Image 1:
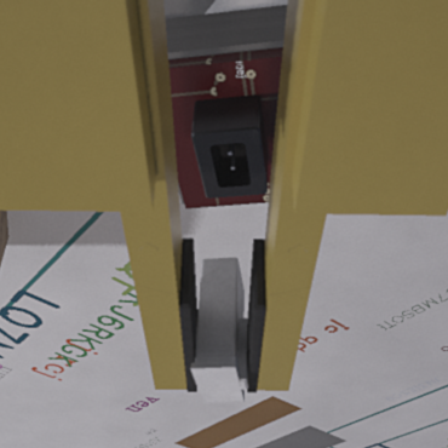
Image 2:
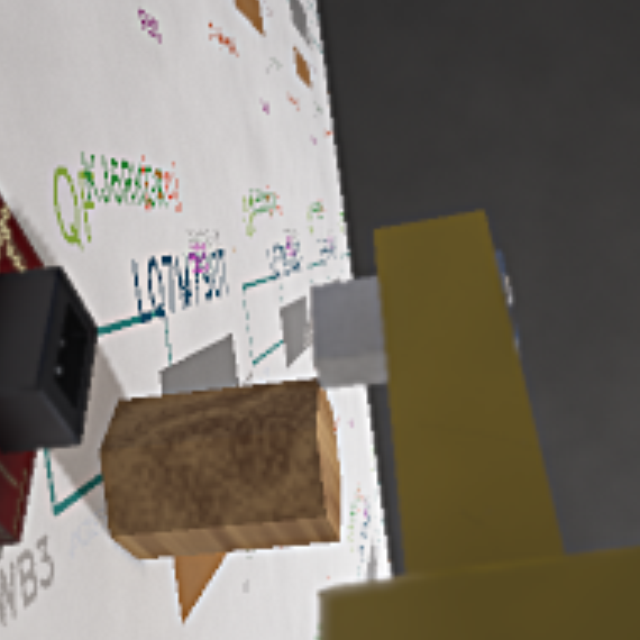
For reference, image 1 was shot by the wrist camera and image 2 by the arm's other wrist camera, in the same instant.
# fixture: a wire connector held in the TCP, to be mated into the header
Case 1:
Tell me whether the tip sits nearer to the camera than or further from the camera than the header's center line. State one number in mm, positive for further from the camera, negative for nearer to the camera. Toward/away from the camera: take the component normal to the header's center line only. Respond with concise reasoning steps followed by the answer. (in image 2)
Image 2: tip at x=315, y=337, header at x=71, y=355
Image 1: tip at x=223, y=275, header at x=231, y=166
Let g be the gap along the axis, d the offset away from image 2's camera, and s the offset downward in image 2
s ≈ 1.4 mm
In image 2 it looks 28.3 mm out along the axis: 0.93 g + 0.37 d = 28.3
In image 1 it looks -0.3 mm across the axis (right is positive): -0.68 d - 0.73 s = -0.3
Solving: g = 30.9 mm, d = -1.1 mm
Answer: -1.1

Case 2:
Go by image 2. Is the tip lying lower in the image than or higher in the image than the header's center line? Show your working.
Tip at x=315, y=337, header at x=71, y=355
Gap along the axis ≈ 30.8 mm
Pushed straight in, it lands at x=69, y=366
Its miss has a component of 11.4 px toward the bottom of the picture
Scale that way ≈ 8.05 px/mm
Offset = 11.4 / 8.05 = 1.4 mm
Answer: Lower

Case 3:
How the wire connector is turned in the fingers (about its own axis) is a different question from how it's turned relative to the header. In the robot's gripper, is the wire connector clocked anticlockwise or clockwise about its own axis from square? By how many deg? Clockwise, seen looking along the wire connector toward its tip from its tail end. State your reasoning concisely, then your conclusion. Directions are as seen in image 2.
Across its tip, its midline runs from x=313, y=300 to x=316, y=377
Square in the fingers, that would run from x=315, y=305 to x=315, y=372
So it's rolled about 8° anticlockwise
Answer: 8 deg anticlockwise
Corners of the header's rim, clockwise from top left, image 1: x=209, y=145, x=244, y=142, x=251, y=185, x=218, y=188
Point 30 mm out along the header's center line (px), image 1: x=225, y=278
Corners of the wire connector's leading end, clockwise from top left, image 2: x=308, y=283, x=318, y=316, x=321, y=392, x=311, y=360
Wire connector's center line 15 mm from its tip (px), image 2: x=440, y=321
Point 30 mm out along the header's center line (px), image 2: x=308, y=326
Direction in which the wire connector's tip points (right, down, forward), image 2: [-0.98, 0.13, 0.13]
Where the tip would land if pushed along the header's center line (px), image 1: x=229, y=159
